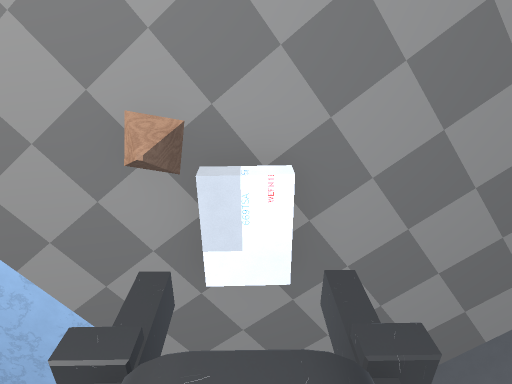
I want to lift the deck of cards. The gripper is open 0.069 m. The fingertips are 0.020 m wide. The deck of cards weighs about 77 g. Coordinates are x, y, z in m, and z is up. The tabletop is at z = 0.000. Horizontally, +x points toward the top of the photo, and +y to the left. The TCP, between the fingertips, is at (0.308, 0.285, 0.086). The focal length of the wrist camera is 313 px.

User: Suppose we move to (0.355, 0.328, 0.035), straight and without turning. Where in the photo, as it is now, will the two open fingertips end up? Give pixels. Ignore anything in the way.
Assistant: (106, 156) and (232, 156)

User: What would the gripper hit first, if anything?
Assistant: Nothing
